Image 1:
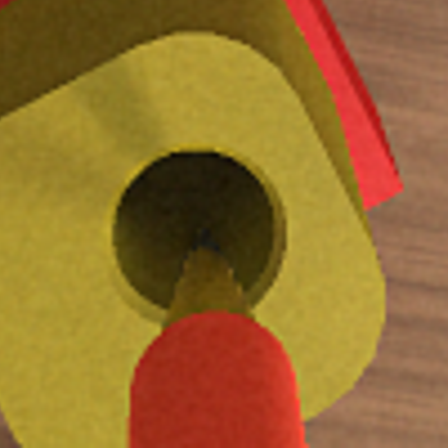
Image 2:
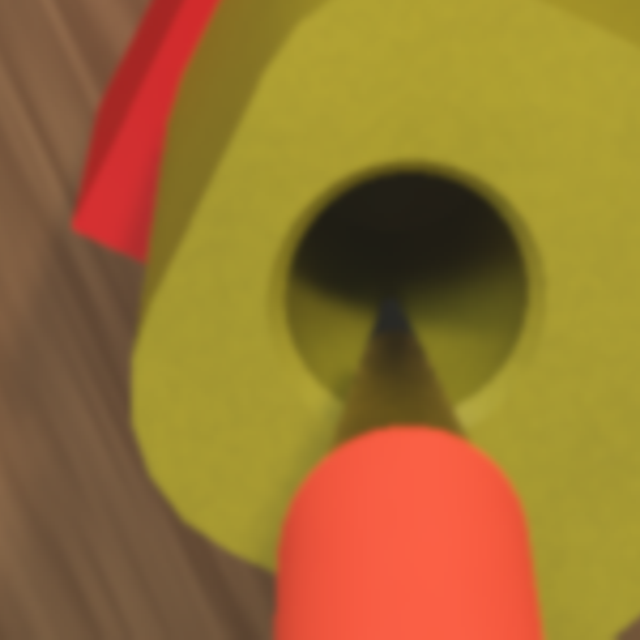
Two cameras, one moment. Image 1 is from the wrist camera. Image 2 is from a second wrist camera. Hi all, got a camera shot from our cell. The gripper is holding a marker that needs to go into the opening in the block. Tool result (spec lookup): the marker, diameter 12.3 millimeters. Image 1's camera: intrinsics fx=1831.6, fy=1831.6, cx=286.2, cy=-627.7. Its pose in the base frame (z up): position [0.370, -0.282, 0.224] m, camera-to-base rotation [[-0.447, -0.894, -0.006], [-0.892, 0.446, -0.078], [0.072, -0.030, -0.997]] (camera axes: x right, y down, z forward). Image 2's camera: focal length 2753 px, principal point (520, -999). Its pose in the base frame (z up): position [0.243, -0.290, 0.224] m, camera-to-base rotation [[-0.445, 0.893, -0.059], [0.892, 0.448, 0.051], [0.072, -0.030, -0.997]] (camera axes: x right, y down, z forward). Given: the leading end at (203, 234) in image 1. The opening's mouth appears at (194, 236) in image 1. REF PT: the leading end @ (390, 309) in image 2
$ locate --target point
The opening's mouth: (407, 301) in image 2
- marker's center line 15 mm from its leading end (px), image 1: (208, 317)
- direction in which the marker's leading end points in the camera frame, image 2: [-0.07, 0.03, 1.00]
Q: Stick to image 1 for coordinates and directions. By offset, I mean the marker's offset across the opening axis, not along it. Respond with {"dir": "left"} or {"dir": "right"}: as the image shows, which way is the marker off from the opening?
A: {"dir": "right"}
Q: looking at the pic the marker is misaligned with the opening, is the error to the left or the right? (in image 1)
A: to the right
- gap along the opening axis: 1 mm
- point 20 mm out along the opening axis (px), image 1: (200, 350)
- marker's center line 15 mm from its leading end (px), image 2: (397, 435)
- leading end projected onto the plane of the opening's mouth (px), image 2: (390, 298)
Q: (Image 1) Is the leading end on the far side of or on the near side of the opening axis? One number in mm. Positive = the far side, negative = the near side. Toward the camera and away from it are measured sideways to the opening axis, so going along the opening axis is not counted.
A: -1
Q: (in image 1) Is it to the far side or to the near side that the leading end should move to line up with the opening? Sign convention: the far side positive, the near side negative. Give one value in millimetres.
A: 1
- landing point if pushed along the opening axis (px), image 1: (203, 228)
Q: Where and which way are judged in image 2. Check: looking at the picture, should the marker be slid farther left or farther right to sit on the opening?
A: Farther right
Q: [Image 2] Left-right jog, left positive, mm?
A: -1 mm
